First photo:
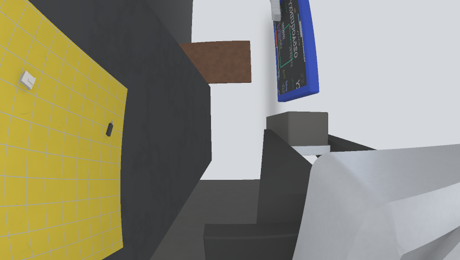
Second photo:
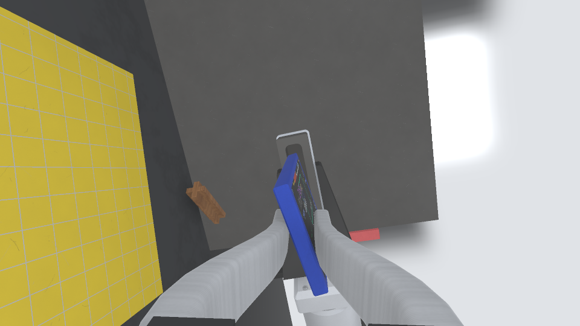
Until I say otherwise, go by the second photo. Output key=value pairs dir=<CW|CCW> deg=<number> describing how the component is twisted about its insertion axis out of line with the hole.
dir=CCW deg=8
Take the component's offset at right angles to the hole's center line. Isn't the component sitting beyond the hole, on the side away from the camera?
Yes
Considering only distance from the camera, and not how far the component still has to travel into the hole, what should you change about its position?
Move it closer to the camera
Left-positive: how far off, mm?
-3.3 mm
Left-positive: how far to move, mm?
3.3 mm
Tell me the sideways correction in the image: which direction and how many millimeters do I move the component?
Left, 3.3 mm
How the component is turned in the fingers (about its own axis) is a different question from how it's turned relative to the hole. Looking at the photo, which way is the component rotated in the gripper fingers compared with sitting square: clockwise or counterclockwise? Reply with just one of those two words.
counterclockwise
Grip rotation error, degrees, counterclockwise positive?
+20°
